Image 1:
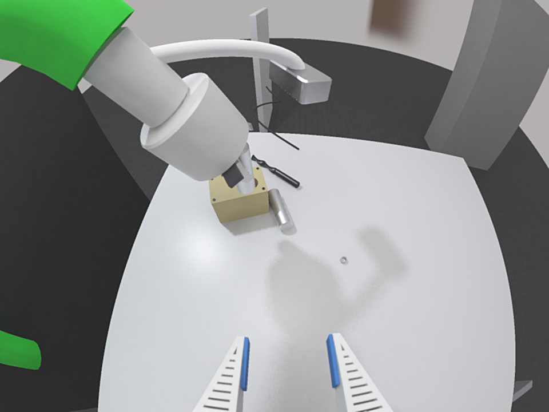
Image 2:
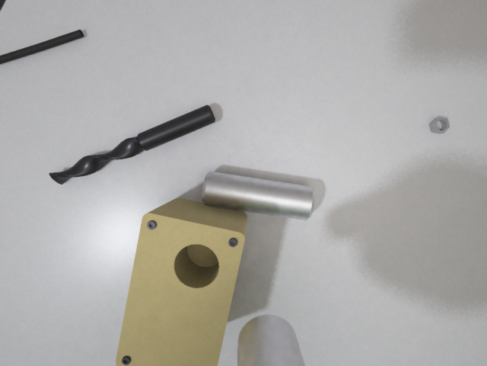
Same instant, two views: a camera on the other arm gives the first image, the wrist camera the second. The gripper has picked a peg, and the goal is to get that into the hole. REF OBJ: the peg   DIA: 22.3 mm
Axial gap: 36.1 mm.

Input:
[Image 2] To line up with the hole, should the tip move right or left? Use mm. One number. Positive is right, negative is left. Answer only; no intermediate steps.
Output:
-35.8
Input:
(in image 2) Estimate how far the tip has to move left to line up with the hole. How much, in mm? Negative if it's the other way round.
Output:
+35.8
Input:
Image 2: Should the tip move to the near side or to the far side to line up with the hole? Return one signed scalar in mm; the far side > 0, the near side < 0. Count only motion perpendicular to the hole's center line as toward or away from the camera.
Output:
-8.9
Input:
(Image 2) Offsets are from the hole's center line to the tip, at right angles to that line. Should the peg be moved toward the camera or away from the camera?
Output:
toward the camera
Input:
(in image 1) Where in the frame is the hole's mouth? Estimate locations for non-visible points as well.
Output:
(250, 183)
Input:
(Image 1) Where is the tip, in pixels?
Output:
(246, 187)
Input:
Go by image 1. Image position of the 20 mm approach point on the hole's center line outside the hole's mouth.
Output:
(248, 174)
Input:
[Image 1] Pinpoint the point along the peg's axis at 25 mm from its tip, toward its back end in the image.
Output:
(243, 174)
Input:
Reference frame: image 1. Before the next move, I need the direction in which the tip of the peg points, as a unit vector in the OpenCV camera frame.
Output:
[0.03, 0.53, 0.85]
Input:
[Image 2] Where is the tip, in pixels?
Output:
(266, 339)
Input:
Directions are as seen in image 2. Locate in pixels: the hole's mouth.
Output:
(196, 266)
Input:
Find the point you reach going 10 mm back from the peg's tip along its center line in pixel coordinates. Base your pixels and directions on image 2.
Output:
(269, 357)
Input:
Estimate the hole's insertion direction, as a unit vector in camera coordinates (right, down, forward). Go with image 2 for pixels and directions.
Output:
[0.01, -0.09, 1.00]
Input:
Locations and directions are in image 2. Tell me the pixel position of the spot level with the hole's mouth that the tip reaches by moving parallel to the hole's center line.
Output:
(263, 296)
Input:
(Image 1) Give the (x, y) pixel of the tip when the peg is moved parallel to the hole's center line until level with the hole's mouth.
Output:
(249, 204)
